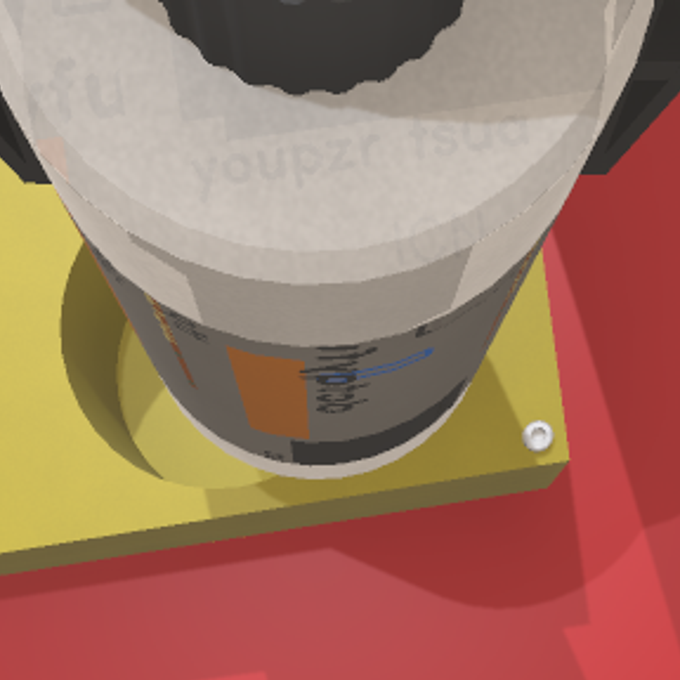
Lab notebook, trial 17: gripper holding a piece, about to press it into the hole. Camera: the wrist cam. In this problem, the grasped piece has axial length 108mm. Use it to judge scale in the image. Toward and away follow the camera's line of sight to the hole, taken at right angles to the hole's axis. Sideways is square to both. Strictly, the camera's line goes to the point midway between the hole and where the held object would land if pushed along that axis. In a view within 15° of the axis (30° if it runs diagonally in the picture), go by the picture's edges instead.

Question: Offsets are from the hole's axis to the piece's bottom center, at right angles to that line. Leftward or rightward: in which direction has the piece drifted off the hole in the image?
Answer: Rightward
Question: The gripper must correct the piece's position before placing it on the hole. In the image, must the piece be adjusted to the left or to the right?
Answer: To the left
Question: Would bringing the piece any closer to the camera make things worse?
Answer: Yes
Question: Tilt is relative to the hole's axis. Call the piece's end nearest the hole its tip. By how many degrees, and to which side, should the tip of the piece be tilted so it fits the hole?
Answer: 6° to the right
